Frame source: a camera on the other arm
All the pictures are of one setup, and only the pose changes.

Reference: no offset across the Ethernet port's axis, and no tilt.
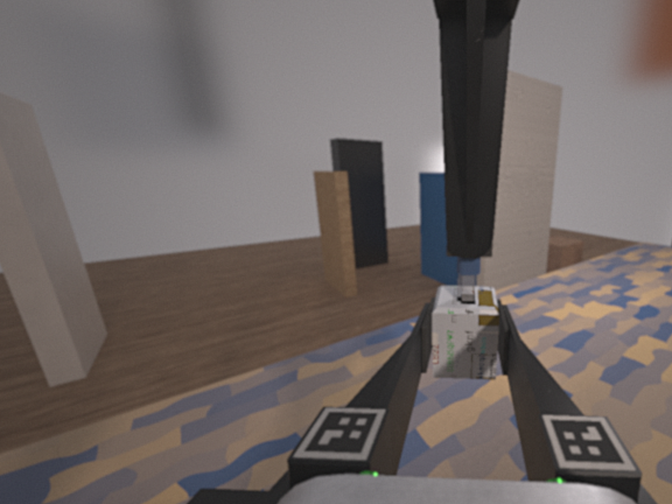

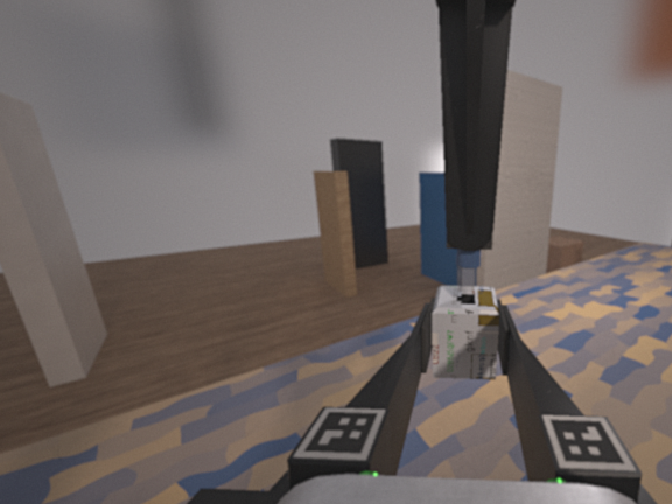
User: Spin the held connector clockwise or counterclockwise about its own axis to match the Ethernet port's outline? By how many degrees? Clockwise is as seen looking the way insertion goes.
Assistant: 0.0 degrees
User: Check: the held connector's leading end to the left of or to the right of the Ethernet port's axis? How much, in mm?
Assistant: Left, 0.1 mm
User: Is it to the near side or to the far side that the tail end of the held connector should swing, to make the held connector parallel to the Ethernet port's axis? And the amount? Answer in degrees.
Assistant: Near side, 0.5 degrees
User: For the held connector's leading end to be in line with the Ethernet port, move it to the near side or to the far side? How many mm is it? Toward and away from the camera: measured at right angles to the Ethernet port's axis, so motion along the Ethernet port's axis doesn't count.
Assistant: Far side, 0.3 mm

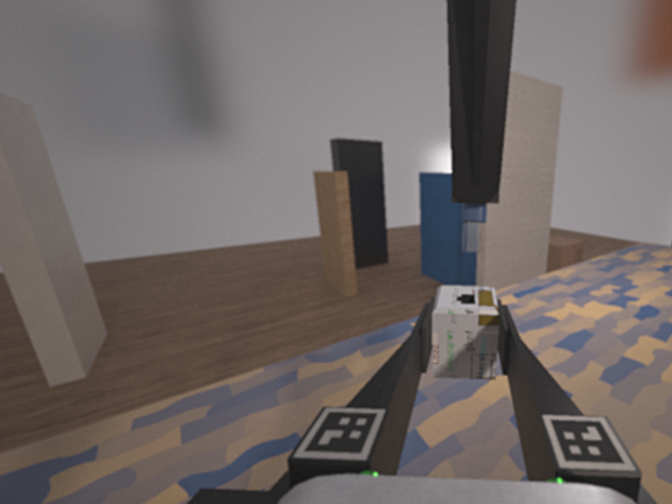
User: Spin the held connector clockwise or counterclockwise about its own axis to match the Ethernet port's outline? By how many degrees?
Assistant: 0.0 degrees
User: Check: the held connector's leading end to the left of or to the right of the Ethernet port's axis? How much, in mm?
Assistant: Right, 2.0 mm
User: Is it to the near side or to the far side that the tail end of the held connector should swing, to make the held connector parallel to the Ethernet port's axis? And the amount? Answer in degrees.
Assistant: Near side, 14.5 degrees
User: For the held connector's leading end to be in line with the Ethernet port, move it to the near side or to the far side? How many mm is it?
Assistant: Far side, 3.8 mm
